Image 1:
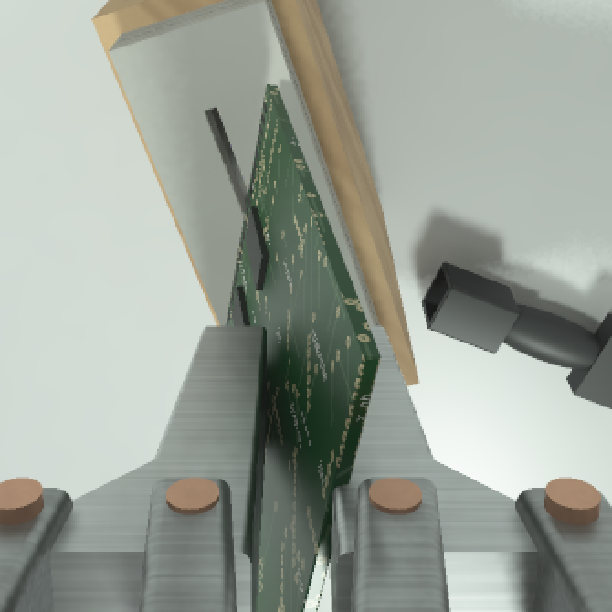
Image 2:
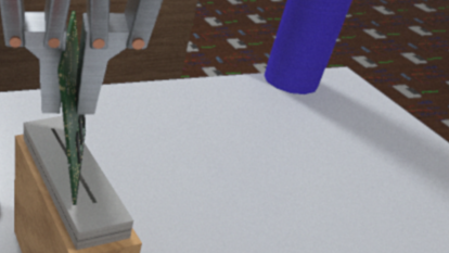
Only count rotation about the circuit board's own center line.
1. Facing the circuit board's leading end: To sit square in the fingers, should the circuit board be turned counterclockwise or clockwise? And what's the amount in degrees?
Clockwise, 9.9°
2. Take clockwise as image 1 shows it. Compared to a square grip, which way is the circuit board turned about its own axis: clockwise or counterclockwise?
Clockwise
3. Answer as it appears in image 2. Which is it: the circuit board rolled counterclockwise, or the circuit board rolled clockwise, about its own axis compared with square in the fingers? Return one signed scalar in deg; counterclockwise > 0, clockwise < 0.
-9.9
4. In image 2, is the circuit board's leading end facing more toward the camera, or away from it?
Away
